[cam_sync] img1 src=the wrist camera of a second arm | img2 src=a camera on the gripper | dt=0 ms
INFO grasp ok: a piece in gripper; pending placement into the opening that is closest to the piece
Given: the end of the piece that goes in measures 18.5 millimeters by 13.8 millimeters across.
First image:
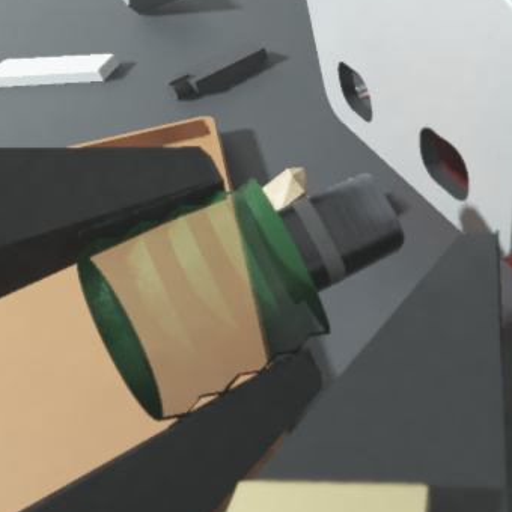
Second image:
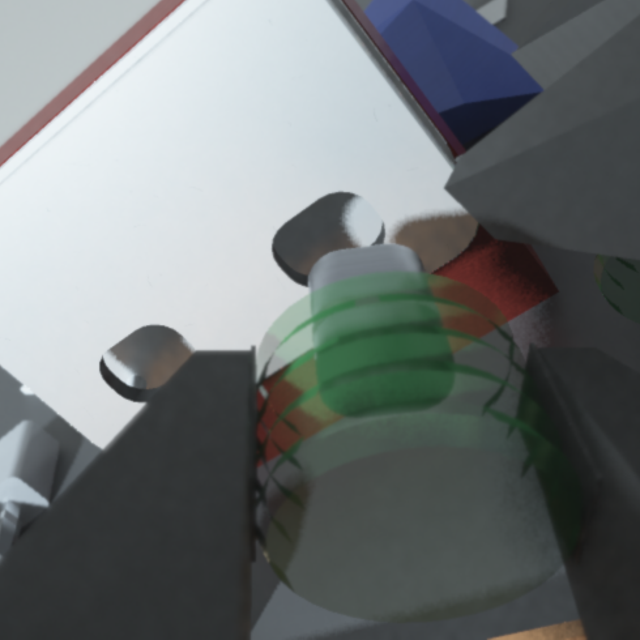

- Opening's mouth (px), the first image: [443, 164]
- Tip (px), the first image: [382, 211]
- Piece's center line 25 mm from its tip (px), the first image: [274, 263]
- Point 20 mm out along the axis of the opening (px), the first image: [372, 196]
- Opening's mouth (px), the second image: [327, 241]
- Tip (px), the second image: [365, 281]
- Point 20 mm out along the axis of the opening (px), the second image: [335, 297]
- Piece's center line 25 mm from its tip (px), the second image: [385, 377]
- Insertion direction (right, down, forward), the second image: [0.05, -0.52, 0.85]
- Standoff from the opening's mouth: 21 mm
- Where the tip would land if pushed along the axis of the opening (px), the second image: [354, 224]
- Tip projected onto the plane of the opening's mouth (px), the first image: [457, 176]
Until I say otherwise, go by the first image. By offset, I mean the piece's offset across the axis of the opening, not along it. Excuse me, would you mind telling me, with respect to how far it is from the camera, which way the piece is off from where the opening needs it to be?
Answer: Too near the camera
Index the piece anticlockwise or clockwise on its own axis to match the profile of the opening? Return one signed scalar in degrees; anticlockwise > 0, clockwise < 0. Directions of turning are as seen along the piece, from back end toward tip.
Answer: +30
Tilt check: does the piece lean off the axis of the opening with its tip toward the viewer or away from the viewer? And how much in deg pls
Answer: 1° toward
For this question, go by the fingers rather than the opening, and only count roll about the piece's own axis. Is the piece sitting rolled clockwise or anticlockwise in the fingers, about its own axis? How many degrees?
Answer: 8° anticlockwise
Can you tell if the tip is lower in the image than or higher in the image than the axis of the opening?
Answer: Lower
